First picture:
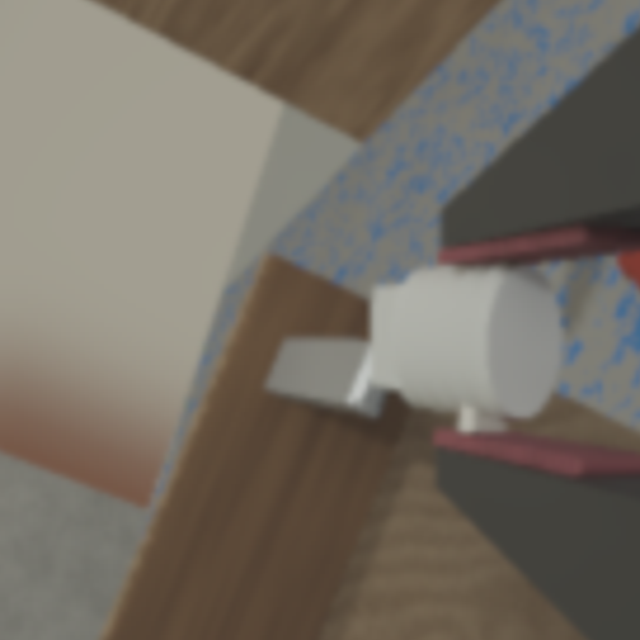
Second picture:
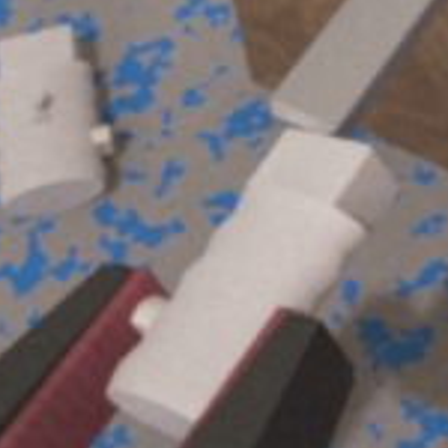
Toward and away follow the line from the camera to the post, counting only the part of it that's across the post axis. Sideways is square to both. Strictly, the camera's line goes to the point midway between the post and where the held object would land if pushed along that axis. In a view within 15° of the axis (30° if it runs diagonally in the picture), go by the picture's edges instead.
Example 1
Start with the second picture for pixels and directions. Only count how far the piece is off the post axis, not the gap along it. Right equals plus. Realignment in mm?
-6.9 mm
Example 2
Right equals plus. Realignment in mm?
-6.9 mm
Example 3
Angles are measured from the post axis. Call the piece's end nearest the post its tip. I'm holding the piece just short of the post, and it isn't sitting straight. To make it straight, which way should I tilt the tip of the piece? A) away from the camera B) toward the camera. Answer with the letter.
A
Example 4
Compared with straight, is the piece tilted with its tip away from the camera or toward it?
It's tilted with its tip toward the camera.
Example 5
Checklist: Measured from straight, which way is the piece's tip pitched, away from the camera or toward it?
The tip is pitched 2° toward the camera.
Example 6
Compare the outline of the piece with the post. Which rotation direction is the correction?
Clockwise
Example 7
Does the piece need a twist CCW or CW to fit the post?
It needs a 22° twist CW.
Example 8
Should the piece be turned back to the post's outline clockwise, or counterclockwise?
clockwise
